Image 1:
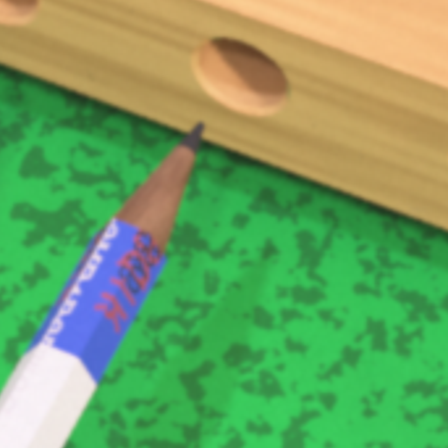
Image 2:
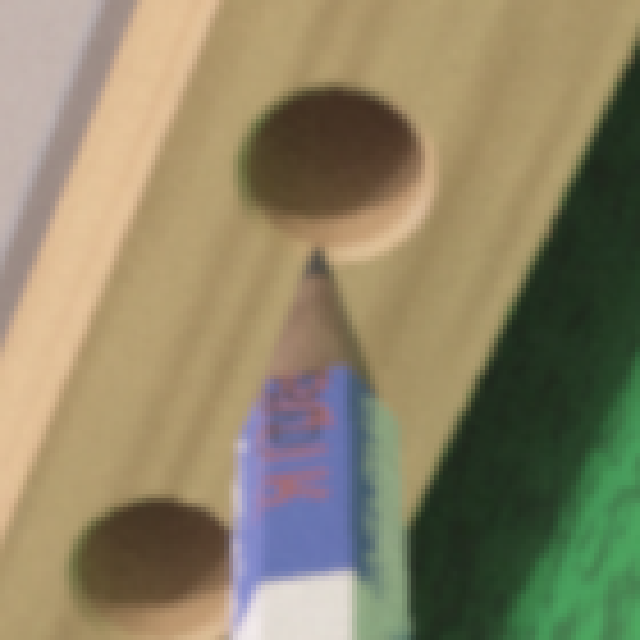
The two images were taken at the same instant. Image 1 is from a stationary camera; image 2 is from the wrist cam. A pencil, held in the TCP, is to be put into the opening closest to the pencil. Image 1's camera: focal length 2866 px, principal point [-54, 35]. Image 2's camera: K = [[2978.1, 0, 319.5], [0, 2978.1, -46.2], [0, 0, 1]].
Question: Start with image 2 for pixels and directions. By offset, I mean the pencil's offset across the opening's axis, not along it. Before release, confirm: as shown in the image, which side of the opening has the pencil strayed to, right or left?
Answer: Left
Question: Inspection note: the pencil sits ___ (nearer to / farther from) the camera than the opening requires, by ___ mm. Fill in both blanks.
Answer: Farther from, 0.6 mm
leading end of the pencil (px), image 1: [201, 124]
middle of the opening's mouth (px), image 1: [240, 76]
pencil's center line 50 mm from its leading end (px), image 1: [33, 415]
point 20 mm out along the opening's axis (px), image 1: [178, 184]
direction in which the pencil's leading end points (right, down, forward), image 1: [0.46, -0.68, 0.57]
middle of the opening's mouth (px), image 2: [336, 173]
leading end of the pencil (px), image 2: [317, 253]
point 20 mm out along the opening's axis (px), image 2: [337, 318]
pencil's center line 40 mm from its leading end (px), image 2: [318, 610]
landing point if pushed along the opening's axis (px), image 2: [317, 181]
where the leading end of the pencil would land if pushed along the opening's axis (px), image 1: [233, 69]
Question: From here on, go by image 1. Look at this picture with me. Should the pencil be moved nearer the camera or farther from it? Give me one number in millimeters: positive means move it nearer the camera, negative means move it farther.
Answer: -0.7 mm
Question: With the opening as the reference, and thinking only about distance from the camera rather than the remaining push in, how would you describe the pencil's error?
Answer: Closer to the camera than the target
